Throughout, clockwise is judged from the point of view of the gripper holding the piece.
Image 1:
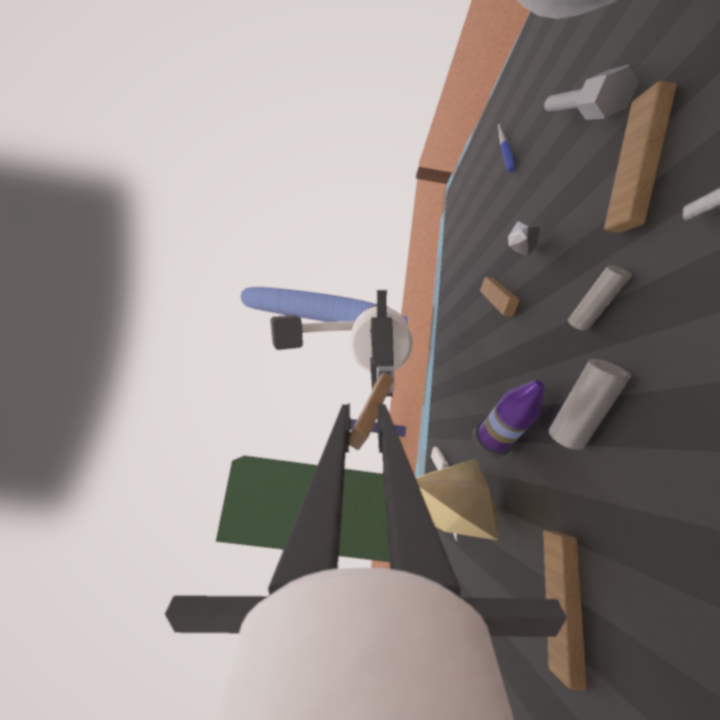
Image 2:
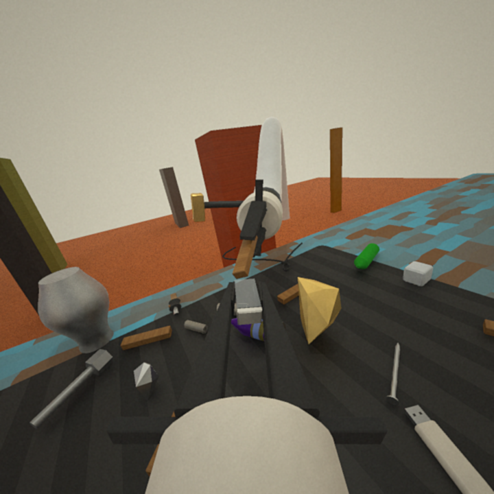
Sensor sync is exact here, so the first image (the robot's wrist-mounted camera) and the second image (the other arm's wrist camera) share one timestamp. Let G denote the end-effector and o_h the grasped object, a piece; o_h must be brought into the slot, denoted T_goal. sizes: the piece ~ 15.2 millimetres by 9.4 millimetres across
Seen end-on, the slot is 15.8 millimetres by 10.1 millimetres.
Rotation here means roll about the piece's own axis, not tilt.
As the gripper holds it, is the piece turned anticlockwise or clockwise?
Clockwise
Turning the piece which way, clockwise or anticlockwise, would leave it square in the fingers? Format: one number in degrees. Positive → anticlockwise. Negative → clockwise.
27
